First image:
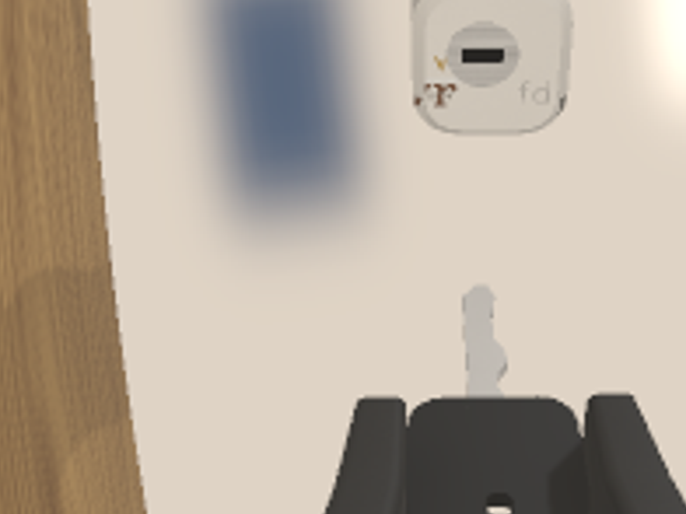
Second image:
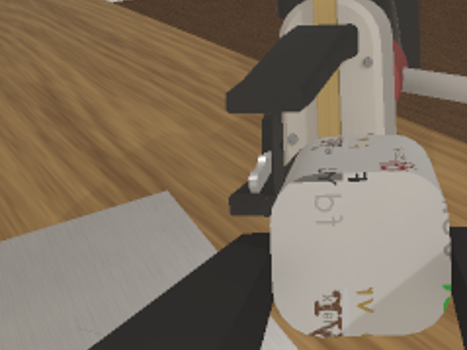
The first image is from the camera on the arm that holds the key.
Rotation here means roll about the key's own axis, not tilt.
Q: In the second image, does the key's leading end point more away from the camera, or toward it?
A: Toward
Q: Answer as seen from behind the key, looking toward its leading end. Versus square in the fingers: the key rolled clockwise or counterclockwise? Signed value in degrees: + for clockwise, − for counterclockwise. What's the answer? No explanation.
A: 0
